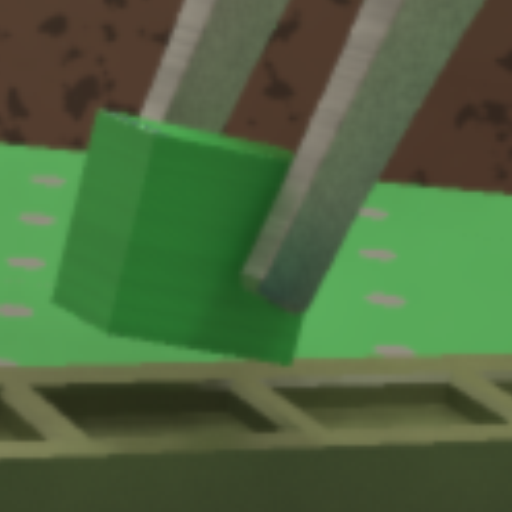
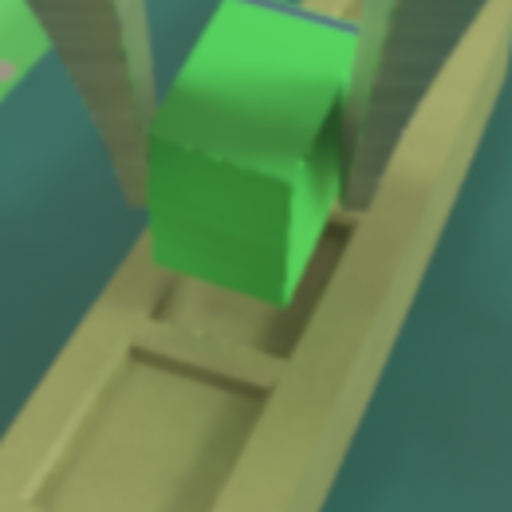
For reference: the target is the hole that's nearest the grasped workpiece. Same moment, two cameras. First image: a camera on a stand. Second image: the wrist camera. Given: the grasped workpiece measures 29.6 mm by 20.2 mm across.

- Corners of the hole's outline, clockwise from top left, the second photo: (227, 187), (352, 221), (284, 354), (147, 311)
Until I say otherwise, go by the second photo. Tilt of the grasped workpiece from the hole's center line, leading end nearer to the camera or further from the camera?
Further
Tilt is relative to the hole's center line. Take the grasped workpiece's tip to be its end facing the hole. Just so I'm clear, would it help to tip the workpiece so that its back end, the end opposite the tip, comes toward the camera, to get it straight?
No
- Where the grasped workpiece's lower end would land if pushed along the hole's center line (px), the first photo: (162, 407)
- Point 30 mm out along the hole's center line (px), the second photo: (258, 108)
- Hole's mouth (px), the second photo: (253, 265)
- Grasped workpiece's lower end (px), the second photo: (256, 209)
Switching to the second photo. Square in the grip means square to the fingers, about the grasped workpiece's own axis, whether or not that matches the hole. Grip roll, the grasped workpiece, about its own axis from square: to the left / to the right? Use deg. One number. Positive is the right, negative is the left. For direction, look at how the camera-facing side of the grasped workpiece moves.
-20.8
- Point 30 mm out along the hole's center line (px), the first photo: (185, 205)
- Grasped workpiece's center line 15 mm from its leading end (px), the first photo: (195, 232)
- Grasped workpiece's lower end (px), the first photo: (169, 334)
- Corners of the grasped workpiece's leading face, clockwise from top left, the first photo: (50, 302), (229, 334), (291, 367), (106, 334)
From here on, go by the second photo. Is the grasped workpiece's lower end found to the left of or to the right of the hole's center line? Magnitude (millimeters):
0.1 mm right
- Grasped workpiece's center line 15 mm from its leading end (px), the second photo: (258, 144)
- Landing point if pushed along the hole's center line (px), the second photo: (254, 263)
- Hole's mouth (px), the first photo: (164, 407)
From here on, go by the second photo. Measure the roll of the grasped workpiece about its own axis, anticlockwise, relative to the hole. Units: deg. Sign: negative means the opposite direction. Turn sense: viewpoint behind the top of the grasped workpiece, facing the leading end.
0.0
